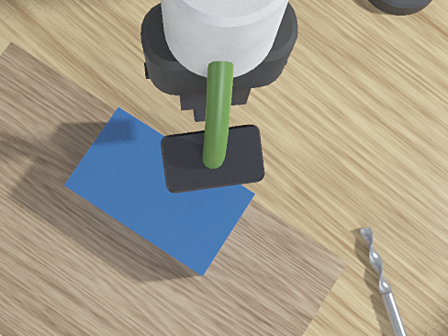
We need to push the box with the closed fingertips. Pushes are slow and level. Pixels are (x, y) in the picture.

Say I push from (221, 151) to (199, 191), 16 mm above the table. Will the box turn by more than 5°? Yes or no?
Yes
